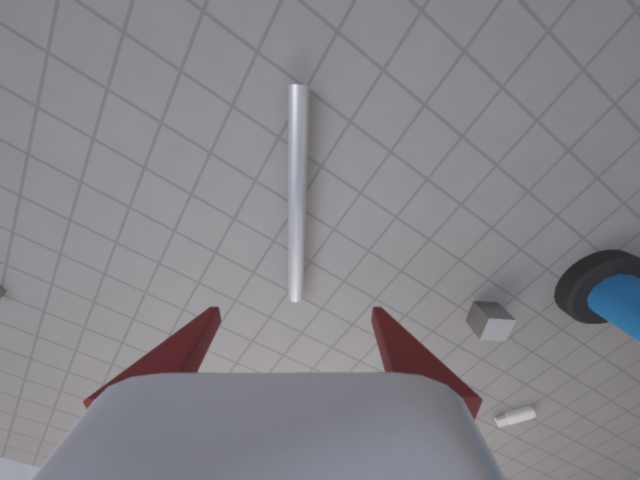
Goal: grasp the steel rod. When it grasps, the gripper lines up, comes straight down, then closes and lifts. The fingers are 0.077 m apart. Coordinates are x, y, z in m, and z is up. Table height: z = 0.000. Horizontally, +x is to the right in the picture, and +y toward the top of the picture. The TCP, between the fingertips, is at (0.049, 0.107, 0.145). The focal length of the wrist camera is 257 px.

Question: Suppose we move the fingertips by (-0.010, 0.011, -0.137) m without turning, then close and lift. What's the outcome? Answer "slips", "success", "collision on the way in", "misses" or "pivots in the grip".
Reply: success

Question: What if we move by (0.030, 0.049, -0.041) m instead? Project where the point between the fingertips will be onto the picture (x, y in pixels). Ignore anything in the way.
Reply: (351, 197)

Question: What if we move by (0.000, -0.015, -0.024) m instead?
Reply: (300, 306)

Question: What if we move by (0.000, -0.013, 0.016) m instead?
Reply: (294, 358)

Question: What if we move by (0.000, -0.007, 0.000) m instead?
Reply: (296, 324)
